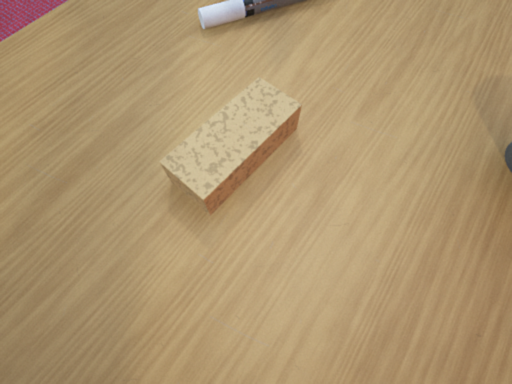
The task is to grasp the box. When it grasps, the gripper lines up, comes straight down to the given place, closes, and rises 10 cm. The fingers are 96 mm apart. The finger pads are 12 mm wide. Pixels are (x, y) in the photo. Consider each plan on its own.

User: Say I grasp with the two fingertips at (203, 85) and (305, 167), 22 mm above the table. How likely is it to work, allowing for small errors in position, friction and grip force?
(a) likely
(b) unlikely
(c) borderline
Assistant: a

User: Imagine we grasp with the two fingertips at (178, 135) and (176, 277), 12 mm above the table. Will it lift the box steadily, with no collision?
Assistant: No

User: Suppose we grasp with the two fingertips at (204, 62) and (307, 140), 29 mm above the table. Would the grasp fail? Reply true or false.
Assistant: true

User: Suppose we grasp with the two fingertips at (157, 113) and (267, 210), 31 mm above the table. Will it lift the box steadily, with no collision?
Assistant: No.

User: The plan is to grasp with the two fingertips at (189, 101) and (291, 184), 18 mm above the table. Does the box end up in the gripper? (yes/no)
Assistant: yes

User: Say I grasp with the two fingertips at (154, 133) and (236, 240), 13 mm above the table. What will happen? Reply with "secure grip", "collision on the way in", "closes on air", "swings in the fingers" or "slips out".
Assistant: secure grip

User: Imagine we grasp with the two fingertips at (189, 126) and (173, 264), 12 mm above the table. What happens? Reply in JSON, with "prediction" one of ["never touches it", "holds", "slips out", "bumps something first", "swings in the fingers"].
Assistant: {"prediction": "slips out"}

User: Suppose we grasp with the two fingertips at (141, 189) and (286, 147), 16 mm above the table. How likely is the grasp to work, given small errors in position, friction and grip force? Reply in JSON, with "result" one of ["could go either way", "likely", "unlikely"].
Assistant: {"result": "unlikely"}

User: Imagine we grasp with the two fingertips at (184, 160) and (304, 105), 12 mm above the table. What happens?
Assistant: A finger hits the box on the way in.

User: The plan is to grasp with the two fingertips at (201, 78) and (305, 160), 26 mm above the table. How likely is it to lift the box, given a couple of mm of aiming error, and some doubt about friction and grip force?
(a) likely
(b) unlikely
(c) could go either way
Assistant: c
